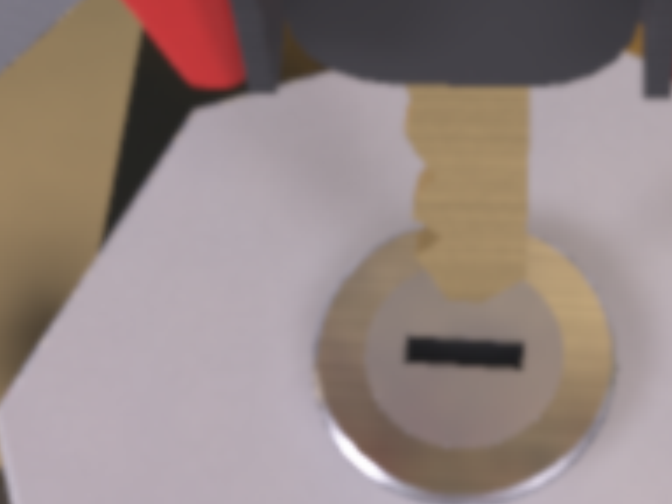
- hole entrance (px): (464, 352)
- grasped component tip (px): (466, 290)
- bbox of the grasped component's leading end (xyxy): [447, 278, 484, 302]
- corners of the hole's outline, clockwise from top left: (406, 335), (525, 342), (523, 370), (403, 363)
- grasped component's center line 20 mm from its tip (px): (464, 108)
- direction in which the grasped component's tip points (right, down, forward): [0.00, 0.68, 0.73]
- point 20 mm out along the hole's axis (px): (457, 229)
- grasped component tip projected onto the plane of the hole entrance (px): (467, 317)
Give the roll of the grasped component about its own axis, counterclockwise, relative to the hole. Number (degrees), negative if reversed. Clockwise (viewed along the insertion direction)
+2.7
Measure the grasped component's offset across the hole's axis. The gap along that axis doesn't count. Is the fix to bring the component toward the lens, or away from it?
Toward the lens, 2.8 mm.
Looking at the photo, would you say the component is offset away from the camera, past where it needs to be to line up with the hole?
Yes
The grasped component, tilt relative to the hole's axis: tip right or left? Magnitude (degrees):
left, 1.3 degrees
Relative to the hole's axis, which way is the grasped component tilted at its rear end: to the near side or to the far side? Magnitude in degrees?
far side, 10.5 degrees
